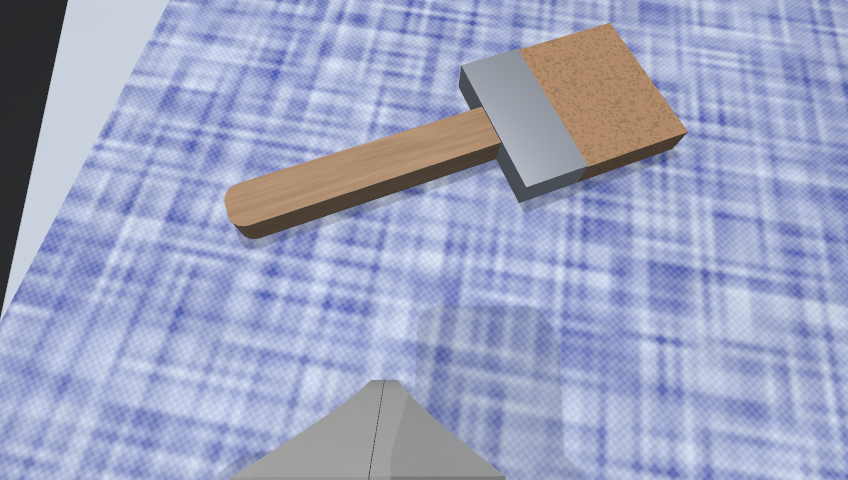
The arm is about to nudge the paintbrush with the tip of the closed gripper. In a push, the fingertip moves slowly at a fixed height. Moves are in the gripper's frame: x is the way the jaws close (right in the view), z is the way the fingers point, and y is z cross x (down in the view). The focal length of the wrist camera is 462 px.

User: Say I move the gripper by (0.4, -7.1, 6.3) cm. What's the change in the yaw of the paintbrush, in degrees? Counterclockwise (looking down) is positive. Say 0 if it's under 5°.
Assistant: -14
